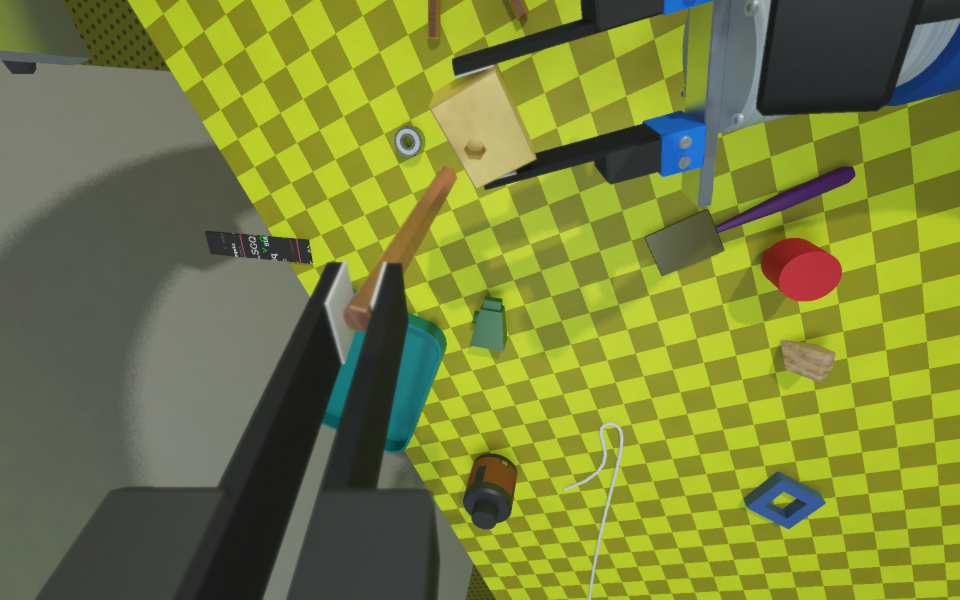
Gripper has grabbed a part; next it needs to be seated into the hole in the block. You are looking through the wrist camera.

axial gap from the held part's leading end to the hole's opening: 11 mm
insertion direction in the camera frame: [0.00, -0.64, 0.77]

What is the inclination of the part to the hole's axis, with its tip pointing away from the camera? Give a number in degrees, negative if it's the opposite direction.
1

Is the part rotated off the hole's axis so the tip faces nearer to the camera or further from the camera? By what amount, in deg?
further, 1°
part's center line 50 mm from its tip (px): (405, 242)

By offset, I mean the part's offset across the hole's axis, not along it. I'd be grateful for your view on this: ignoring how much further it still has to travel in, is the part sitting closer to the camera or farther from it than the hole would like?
farther

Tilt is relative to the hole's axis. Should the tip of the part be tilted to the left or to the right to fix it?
The tip should be tilted to the left.
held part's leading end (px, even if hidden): (447, 175)
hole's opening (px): (475, 149)
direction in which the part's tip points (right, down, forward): [0.17, -0.60, 0.78]
